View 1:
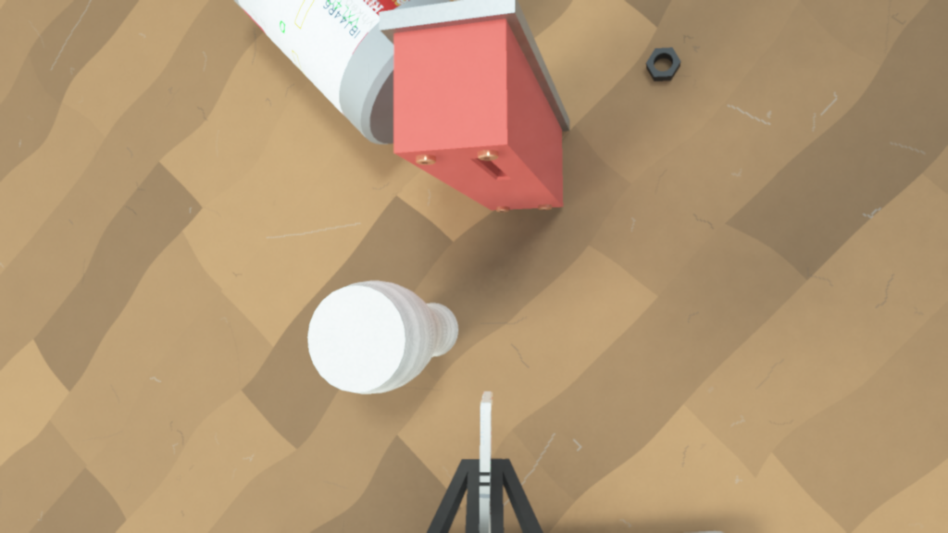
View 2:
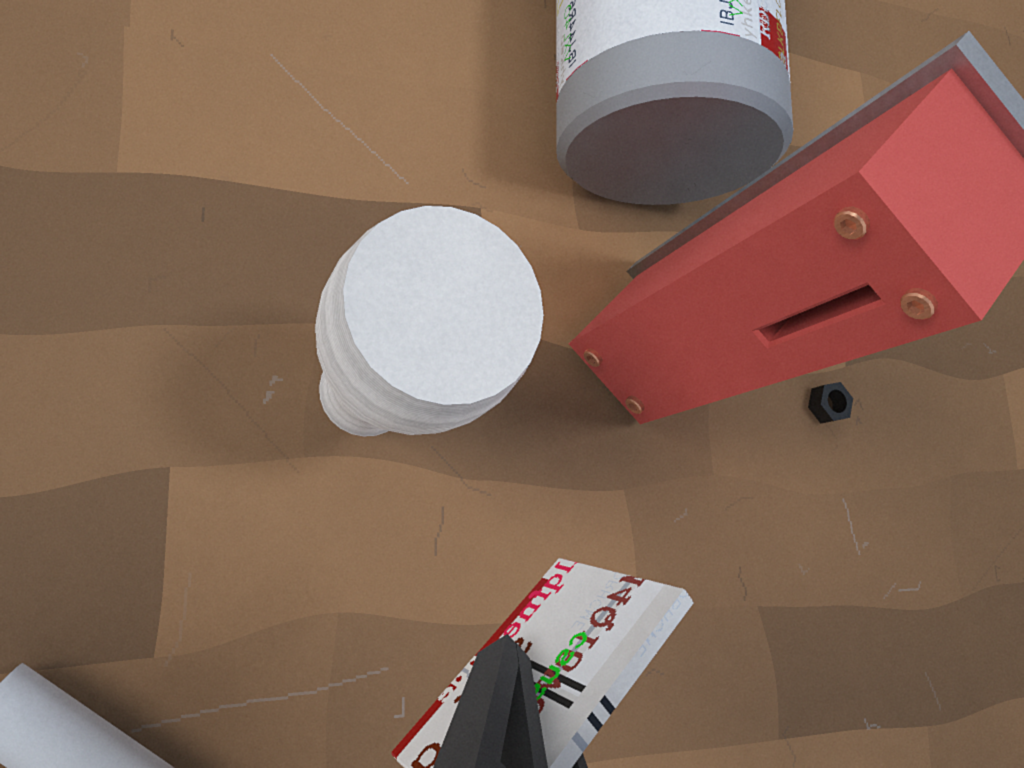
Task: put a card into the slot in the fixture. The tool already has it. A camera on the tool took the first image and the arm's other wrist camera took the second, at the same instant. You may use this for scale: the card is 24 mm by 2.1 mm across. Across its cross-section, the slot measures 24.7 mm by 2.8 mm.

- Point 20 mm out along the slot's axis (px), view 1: (492, 249)
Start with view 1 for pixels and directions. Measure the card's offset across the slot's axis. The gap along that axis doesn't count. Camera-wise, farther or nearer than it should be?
Nearer
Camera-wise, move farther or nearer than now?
Farther
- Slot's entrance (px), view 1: (492, 169)
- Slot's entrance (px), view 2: (812, 318)
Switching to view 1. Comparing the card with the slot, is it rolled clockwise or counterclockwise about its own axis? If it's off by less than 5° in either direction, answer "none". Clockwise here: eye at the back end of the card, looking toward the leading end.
Clockwise
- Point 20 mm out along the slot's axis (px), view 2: (743, 401)
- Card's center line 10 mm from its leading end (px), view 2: (569, 639)
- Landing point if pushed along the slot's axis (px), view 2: (842, 305)
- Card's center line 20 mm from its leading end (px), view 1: (485, 484)
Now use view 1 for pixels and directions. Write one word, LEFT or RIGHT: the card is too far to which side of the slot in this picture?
LEFT
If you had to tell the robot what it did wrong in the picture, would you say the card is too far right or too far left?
I'd say it's too far left.
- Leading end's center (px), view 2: (620, 577)
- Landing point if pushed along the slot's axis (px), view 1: (484, 164)
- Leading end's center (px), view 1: (486, 396)
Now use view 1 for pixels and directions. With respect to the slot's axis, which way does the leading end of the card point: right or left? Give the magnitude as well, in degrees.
1.2° right
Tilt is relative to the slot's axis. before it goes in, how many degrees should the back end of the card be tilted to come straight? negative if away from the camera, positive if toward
-2.0°
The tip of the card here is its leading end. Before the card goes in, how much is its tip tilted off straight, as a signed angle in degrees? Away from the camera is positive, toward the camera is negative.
+2.0°
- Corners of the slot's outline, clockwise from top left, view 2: (756, 332), (866, 287), (879, 302), (766, 344)
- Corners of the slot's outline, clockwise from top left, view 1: (473, 159), (485, 158), (508, 178), (498, 179)
